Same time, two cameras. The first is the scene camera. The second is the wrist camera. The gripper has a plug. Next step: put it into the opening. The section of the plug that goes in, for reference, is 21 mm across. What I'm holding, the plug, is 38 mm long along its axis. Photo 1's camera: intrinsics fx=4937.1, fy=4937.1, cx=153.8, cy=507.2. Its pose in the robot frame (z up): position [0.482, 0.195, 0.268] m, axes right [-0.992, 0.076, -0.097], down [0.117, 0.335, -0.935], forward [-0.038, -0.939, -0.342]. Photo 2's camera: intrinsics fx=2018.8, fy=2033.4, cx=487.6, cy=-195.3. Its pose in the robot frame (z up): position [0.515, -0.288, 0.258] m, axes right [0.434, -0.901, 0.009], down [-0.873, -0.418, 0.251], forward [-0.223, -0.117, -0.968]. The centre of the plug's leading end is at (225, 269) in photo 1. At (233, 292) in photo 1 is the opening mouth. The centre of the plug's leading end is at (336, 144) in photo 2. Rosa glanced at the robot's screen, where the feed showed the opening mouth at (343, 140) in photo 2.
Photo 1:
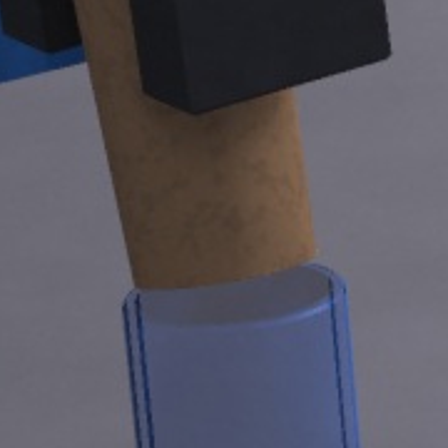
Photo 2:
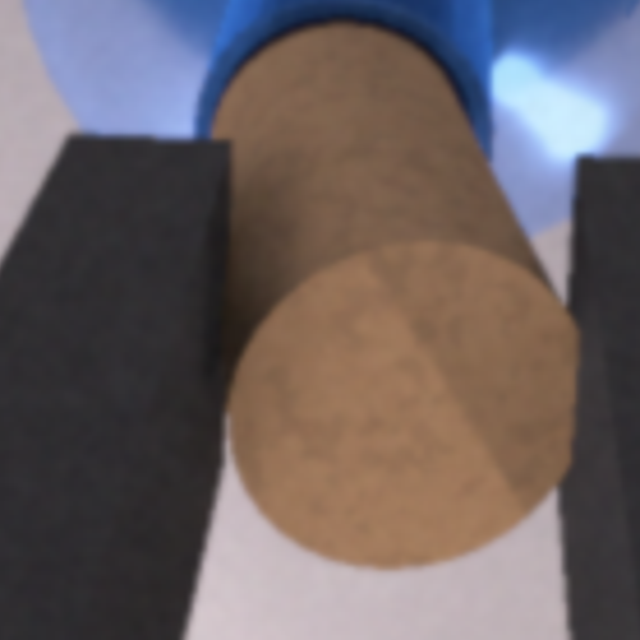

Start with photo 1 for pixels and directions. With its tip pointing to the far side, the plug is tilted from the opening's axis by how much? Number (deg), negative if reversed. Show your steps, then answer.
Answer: Tip at (225, 269)
10 mm back along its center line: (209, 177)
If it were straight, that would be at (216, 180)
The difference has a component of 4.4 px to the far side
At about 2.65 px/mm, that's 4.4 / 2.65 = 1.7 mm
Its tail end leans asin(1.7 / 10) = 10° that way, so its tip points to the near side
=> -10

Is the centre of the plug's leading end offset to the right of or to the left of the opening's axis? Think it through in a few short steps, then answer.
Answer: Tip at (225, 269), opening at (233, 292)
Gap along the axis ≈ 2.8 mm
Pushed straight in, it lands at (228, 295)
Its miss has a component of 5.7 px left
Scale that way ≈ 9.37 px/mm
Offset = 5.7 / 9.37 = 0.6 mm
=> Left

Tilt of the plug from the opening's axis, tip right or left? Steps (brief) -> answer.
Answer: Tip at (225, 269)
10 mm back along its center line: (209, 177)
If it were straight, that would be at (216, 180)
The difference has a component of 7.2 px left
At about 9.44 px/mm, that's 7.2 / 9.44 = 0.8 mm
Its tail end leans asin(0.8 / 10) = 5° that way, so its tip points right
=> Right
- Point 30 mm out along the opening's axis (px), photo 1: (207, 20)
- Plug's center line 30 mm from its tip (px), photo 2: (392, 340)
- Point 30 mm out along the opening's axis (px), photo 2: (315, 329)
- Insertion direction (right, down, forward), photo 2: [-0.01, -0.25, 0.97]
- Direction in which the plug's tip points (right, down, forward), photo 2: [-0.19, -0.26, 0.95]
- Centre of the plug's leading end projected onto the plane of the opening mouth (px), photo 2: (339, 129)
